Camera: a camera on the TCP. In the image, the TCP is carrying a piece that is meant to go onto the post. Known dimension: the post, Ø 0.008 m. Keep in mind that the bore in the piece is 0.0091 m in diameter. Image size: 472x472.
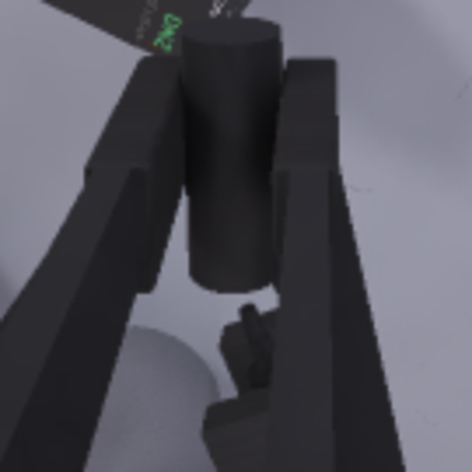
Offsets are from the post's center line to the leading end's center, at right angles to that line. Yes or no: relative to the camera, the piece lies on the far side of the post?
Yes
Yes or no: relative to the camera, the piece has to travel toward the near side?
Yes
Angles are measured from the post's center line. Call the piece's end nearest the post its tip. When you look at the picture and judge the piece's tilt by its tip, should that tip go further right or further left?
The tip should go further right.
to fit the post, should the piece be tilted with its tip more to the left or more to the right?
right
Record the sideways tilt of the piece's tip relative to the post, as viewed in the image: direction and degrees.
Left, 20°
